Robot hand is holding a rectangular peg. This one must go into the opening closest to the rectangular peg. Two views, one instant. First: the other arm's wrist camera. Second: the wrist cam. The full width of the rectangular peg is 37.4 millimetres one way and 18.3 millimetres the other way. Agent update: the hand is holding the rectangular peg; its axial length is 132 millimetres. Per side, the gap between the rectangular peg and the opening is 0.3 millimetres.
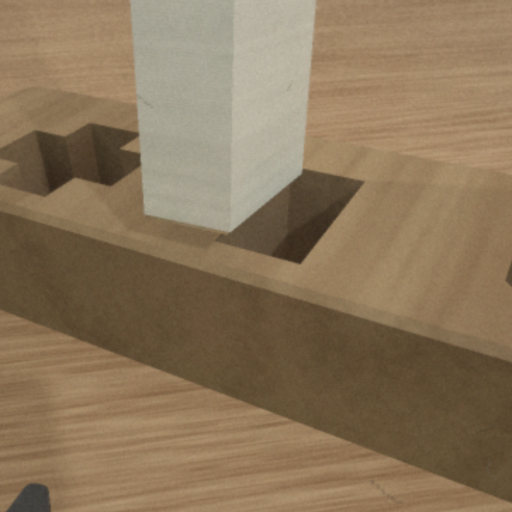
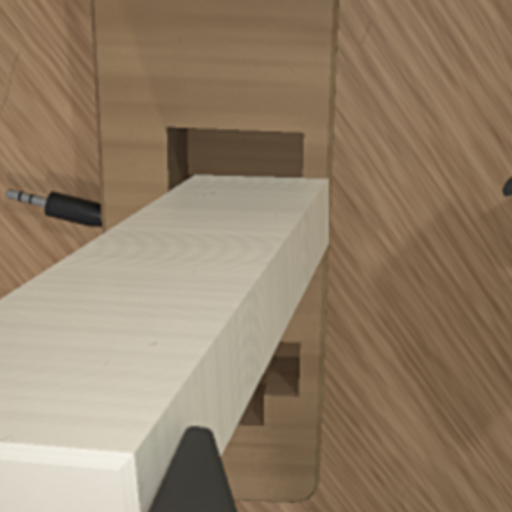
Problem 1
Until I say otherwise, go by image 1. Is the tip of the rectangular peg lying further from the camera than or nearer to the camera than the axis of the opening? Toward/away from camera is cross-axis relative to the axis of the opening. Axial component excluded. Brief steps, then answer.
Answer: Image 1: leading end at (229, 197), opening at (294, 209)
Image 2: leading end at (263, 208), opening at (235, 163)
Let g be the gap along the axis, d the offset away from image 1's camera, and s the offset to the right in image 1
s ≈ -14.0 mm
In image 1 it looks 1.9 mm out along the axis: 0.87 g + 0.49 d + 0.03 s = 1.9
In image 2 it looks 4.7 mm out along the axis: 0.22 g + 0.87 d - 0.44 s = 4.7
Solving: g = 4.2 mm, d = -2.7 mm
=> nearer
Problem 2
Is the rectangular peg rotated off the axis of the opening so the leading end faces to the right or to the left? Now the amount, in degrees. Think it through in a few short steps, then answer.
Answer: Leading end at (229, 197)
30 mm back along its center line: (232, 40)
If it were straight, that would be at (226, 45)
The difference has a component of 5.0 px to the right
At about 5.52 px/mm, that's 5.0 / 5.52 = 0.9 mm
Its back end leans asin(0.9 / 30) = 2° that way, so its leading end points to the left
=> left, 2°
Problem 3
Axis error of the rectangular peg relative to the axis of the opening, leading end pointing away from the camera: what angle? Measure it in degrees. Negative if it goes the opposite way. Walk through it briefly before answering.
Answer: If it were straight, the rectangular peg would be seen about 62° from end-on
It's seen about 70° from end-on
Its back end leans 70 - 62 = 8° further from the camera, so its leading end points nearer to the camera
=> -8
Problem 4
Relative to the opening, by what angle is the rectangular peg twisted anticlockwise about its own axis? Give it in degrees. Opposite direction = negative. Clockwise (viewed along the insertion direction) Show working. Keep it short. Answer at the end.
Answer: Across its leading end, its midline runs from (196, 191) to (264, 204)
Matched to the opening, that would run from (197, 190) to (263, 204)
So it's rolled about 2° anticlockwise
=> +2
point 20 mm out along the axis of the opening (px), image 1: (299, 117)
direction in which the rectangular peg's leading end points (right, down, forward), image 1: [-0.01, 0.83, 0.55]
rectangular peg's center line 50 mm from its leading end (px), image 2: (207, 267)
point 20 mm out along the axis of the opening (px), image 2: (224, 177)
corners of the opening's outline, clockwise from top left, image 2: (166, 126), (304, 132), (302, 199), (168, 193)
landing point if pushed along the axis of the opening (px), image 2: (264, 204)
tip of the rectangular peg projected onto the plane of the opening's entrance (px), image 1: (230, 214)
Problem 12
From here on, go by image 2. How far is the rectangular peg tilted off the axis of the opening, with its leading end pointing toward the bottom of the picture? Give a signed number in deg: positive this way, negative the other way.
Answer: -1
